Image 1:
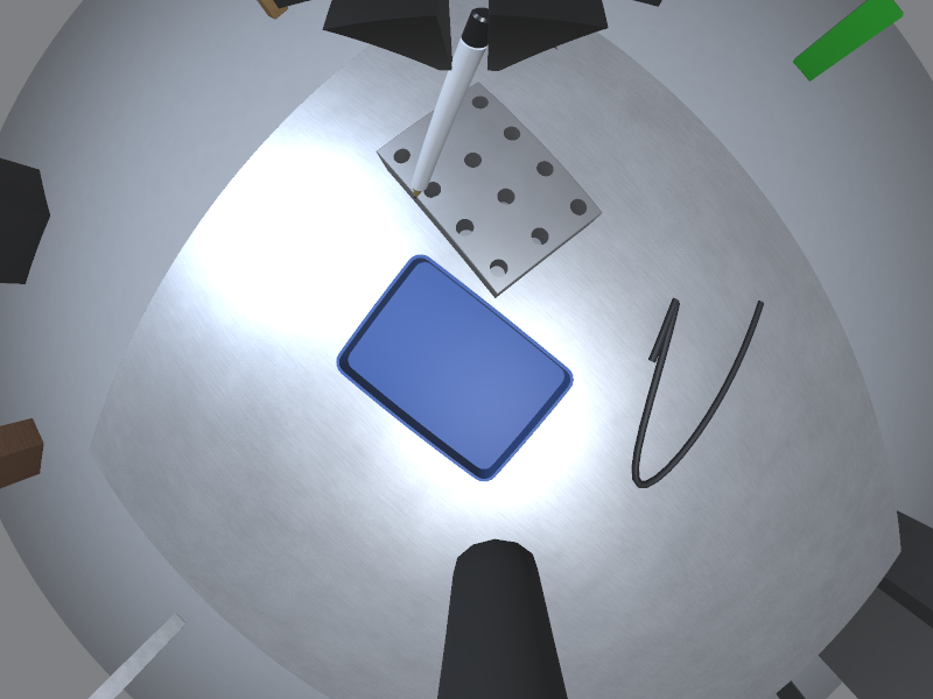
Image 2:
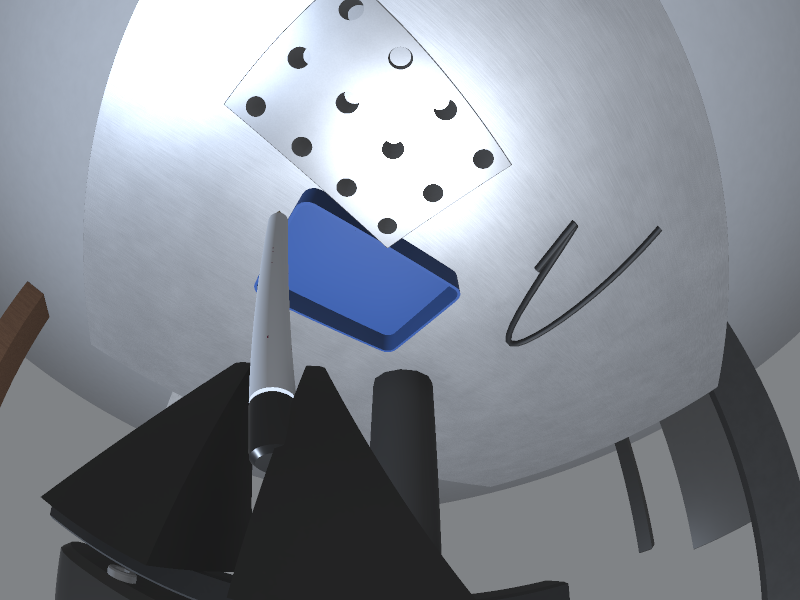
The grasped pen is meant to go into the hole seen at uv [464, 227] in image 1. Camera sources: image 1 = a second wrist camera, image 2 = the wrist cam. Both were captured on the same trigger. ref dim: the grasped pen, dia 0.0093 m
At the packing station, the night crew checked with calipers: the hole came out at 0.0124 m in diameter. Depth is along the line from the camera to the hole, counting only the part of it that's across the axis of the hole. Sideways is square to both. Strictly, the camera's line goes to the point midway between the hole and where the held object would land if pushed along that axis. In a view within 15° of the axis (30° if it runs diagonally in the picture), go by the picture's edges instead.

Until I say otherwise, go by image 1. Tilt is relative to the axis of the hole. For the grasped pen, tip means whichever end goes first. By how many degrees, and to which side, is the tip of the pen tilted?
20° to the left
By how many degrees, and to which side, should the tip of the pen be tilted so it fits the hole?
20° to the right
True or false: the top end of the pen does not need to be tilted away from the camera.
True
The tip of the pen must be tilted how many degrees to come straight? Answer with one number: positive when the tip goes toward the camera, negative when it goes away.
-4°
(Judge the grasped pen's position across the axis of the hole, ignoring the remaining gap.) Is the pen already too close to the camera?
No
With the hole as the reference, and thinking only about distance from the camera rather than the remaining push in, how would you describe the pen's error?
Further from the camera than the target
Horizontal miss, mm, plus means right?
-23.7 mm
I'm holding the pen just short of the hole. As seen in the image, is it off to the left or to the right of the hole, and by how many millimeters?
To the left, 23.7 mm
